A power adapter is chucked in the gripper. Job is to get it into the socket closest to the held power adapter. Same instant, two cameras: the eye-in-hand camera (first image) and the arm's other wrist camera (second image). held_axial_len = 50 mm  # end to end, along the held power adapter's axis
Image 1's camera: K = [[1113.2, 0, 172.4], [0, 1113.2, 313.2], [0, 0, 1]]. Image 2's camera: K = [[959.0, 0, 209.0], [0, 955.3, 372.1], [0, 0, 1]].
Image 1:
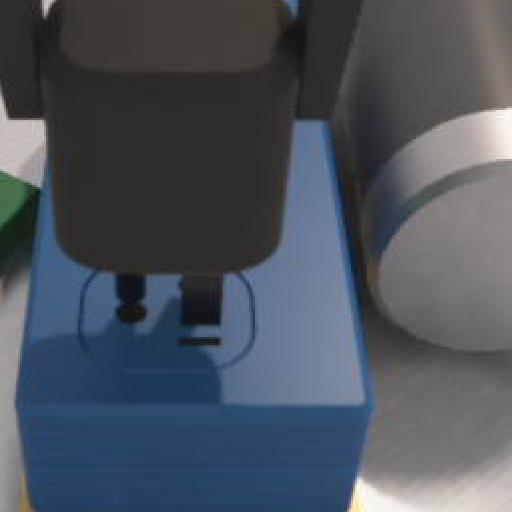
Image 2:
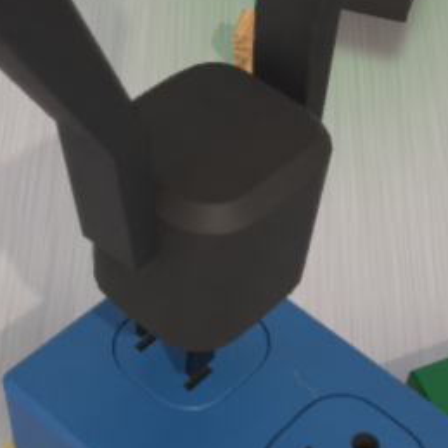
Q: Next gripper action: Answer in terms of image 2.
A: It's lined up and straight, so guide it straight in.
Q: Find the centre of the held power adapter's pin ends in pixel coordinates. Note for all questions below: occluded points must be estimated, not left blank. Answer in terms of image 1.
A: (167, 295)
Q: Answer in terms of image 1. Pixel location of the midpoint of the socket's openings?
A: (167, 312)
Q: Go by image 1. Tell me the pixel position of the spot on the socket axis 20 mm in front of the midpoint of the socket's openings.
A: (168, 218)
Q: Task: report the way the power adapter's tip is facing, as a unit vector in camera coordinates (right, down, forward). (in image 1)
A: [-0.01, 0.70, 0.71]
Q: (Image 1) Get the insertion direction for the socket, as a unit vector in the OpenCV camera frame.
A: [-0.01, 0.70, 0.71]
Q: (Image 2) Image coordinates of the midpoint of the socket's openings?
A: (191, 343)
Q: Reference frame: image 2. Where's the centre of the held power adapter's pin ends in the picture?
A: (193, 332)
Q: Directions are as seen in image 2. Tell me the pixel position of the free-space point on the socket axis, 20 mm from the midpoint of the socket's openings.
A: (198, 276)
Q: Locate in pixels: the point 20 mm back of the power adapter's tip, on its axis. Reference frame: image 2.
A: (200, 262)
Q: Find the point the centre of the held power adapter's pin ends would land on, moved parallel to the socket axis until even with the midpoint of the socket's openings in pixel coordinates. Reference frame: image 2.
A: (192, 343)
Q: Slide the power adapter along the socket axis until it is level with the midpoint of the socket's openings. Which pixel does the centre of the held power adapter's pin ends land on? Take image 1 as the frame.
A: (167, 312)
